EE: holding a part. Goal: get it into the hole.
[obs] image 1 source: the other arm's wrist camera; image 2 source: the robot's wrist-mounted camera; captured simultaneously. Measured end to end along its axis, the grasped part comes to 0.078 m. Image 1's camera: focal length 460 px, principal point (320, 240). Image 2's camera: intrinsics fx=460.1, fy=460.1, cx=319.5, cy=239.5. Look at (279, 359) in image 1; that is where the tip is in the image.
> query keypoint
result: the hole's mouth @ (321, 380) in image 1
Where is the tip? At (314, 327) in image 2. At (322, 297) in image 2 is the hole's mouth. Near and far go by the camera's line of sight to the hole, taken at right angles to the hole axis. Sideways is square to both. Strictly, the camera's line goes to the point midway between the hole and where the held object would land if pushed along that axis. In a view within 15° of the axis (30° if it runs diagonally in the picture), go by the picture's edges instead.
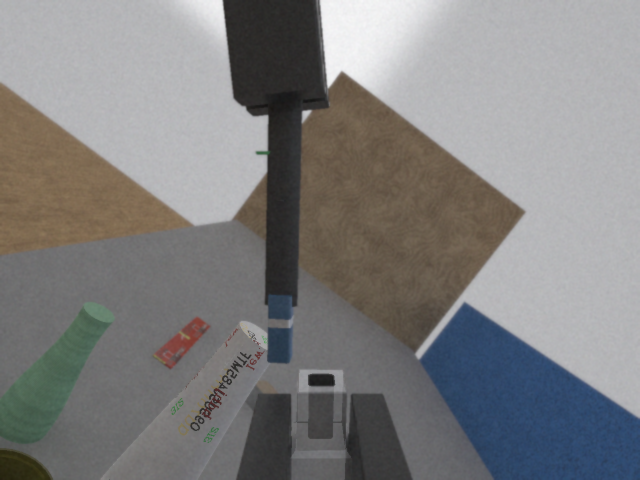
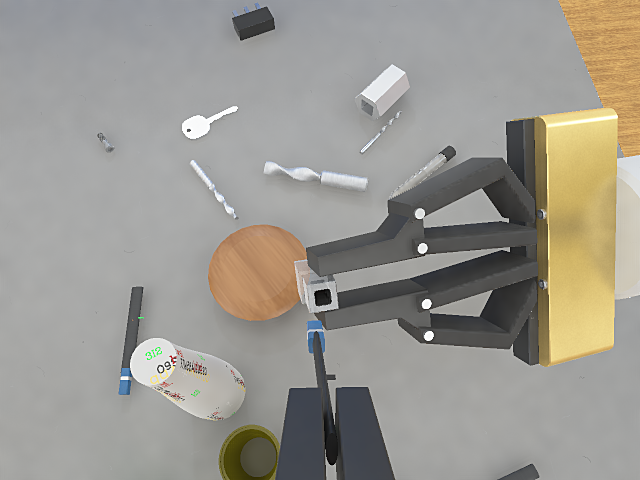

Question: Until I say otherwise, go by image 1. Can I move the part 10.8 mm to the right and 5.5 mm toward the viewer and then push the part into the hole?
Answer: No. Swing the part's tail end 4.4 degrees toward the viewer, pivoting on its tip. Roll it 6.2 degrees anticlockwise, as seen from its tail end. Then make that move, and guide it straight in.
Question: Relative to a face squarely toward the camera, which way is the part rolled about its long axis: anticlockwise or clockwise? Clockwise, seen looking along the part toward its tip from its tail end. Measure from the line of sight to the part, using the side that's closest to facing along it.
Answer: clockwise
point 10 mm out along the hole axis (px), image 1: (322, 343)
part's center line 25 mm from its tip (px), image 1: (281, 266)
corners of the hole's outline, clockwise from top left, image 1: (308, 374), (332, 374), (334, 386), (309, 386)
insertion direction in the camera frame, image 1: [-0.02, 0.98, 0.18]
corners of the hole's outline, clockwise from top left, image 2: (314, 291), (329, 289), (331, 303), (316, 306)
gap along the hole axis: 3.1 mm
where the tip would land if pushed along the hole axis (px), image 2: (313, 324)
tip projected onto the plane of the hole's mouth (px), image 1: (279, 370)
